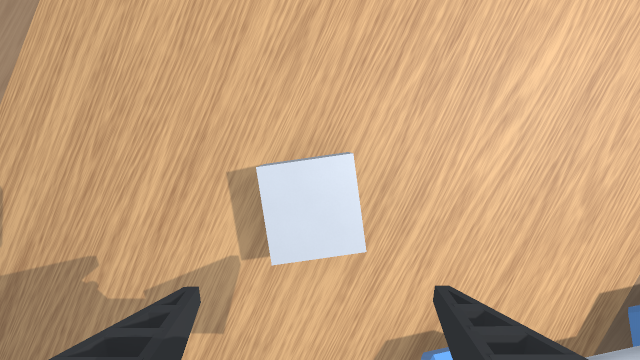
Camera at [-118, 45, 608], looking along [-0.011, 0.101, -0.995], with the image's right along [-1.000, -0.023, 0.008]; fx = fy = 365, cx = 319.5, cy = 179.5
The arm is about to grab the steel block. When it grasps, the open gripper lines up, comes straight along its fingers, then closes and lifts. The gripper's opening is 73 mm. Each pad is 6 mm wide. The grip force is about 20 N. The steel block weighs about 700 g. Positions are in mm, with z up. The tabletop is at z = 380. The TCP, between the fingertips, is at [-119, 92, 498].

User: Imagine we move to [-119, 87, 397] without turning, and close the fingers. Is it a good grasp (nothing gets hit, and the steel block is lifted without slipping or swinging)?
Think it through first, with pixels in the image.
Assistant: Open fingertips: [254, 214] and [378, 214]
Their height above the table: 17 mm
Way in: clear.
The fingers overlap it by 15 mm from their tips.
Width at the pads: 55 mm
Once gripped, the pads press on it about 10° from head-on.
Weight: about 700 g
Center of mass: [312, 205]
The pads can hold that.
Answer: Yes.

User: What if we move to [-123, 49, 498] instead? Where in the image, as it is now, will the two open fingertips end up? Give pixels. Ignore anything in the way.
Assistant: [210, 158] and [453, 157]

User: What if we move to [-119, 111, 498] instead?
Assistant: [200, 353] and [430, 352]

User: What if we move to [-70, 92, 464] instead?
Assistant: [103, 257] and [285, 256]
